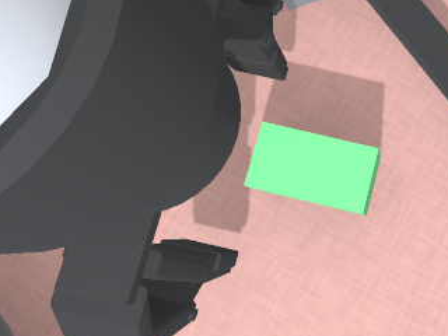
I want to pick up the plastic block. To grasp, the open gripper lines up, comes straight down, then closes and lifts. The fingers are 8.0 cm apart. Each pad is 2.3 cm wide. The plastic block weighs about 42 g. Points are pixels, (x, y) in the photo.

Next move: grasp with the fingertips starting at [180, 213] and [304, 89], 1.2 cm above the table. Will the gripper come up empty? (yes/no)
yes
